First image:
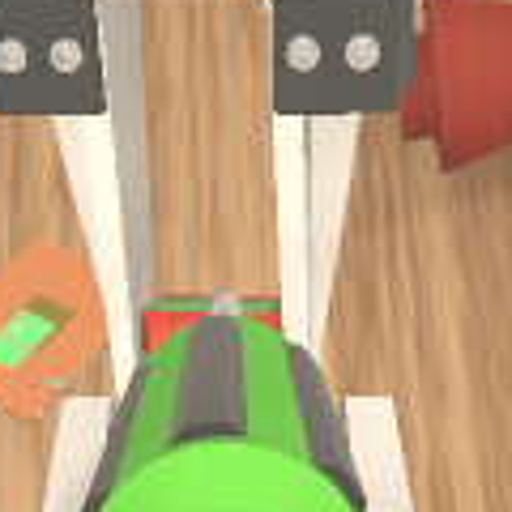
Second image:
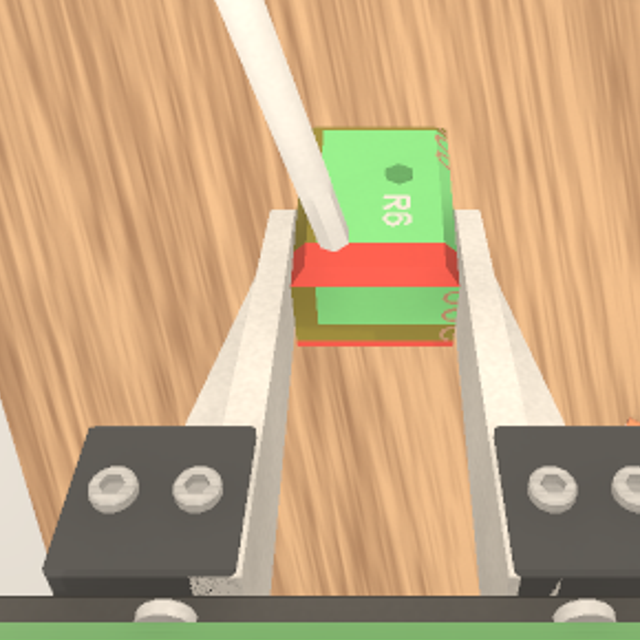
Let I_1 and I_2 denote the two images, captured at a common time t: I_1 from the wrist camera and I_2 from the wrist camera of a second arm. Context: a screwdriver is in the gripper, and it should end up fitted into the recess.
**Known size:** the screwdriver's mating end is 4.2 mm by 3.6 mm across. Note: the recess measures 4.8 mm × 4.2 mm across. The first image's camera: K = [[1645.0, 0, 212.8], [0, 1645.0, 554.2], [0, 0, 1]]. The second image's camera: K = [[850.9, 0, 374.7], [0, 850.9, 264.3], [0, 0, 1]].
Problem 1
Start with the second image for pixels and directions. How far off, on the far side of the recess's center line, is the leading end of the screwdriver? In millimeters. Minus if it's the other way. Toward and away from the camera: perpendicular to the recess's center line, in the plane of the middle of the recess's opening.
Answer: -24.4

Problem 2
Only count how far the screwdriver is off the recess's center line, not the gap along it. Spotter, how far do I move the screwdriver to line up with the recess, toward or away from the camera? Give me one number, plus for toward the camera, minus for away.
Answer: -24.4 mm

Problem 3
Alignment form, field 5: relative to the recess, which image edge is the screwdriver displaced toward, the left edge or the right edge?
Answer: Left edge

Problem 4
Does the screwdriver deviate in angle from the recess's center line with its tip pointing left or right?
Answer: right

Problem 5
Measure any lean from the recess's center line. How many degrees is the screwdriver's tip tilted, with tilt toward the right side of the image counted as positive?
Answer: 12°

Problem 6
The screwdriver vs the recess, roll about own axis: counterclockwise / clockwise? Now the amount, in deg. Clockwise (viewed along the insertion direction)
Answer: Can't tell exactly from this view: somewhere between 22 degrees clockwise and 6 degrees counterclockwise. A closer look or another angle would help.

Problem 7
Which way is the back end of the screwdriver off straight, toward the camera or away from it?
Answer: Toward the camera, by 4°.

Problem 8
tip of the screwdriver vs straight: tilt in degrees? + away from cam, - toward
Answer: +4°
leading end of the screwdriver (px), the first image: (226, 304)
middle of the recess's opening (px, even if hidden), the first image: (190, 445)
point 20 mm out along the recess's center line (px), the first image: (159, 480)
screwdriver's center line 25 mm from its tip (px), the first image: (226, 325)
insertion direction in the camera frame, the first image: [0.22, -0.32, 0.92]
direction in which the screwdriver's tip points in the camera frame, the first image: [0.01, -0.26, 0.97]
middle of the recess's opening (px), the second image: (399, 174)
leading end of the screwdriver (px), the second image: (335, 240)
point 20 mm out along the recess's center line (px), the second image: (402, 64)
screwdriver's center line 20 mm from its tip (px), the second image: (289, 124)
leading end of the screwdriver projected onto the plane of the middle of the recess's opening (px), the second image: (338, 297)
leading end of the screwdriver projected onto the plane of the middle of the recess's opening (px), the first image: (242, 291)
